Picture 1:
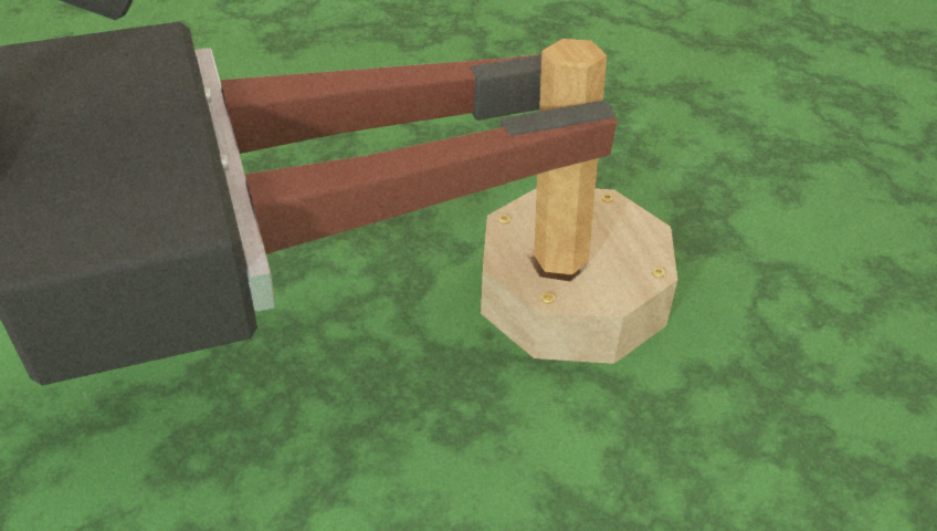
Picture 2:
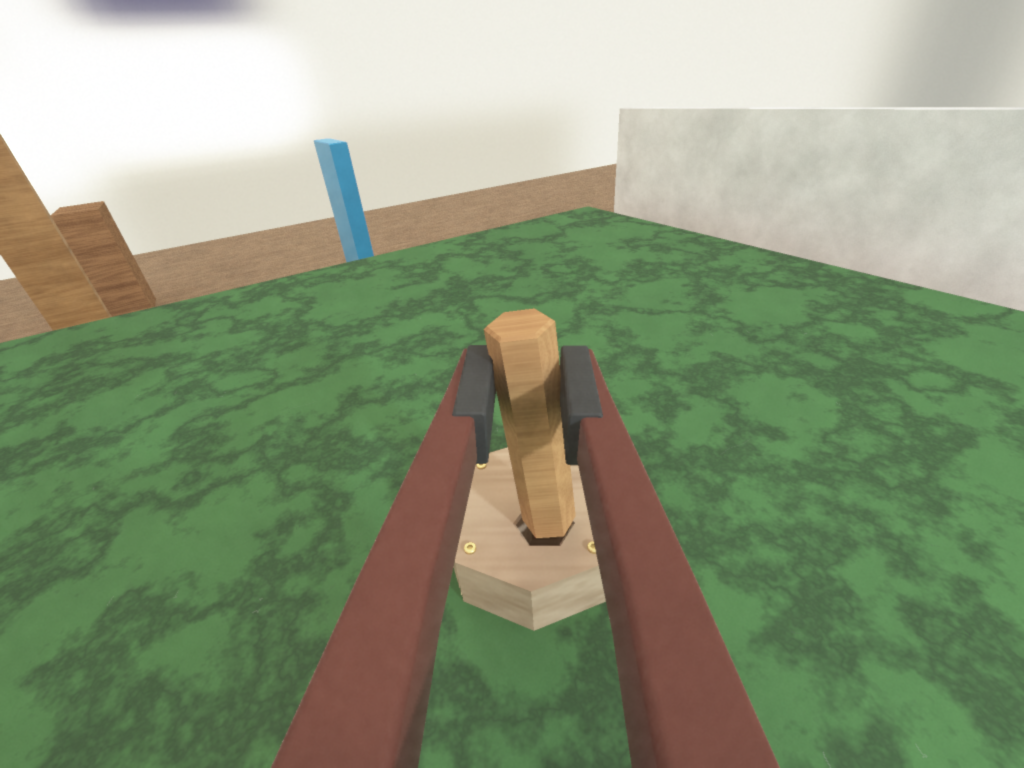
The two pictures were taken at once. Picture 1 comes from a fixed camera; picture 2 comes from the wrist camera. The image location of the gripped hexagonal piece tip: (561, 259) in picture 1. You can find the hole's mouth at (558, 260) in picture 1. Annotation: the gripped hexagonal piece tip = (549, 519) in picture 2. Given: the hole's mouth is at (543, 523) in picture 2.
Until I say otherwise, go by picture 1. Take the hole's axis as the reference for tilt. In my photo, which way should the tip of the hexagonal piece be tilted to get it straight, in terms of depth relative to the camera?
Away from the camera
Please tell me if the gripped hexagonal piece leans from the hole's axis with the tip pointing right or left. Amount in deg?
Right, 3 degrees
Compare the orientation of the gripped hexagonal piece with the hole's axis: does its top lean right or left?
Left
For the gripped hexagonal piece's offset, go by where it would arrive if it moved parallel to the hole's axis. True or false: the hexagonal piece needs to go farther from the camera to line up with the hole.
True
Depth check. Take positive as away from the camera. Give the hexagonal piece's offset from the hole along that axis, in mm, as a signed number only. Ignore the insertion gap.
-2.1
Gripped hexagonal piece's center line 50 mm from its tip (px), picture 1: (568, 151)
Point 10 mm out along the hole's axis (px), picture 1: (560, 241)
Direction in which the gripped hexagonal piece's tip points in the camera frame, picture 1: [0.01, 0.77, 0.63]
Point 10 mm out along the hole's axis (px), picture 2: (543, 506)
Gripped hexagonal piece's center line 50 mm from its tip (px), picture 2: (534, 424)
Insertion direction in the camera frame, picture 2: [0.07, 0.83, 0.56]
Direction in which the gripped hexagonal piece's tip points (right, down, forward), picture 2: [0.15, 0.82, 0.56]
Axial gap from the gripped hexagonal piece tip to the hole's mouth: 2.3 mm
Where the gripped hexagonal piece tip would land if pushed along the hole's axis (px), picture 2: (549, 523)
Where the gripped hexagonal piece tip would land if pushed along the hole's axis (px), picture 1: (560, 264)
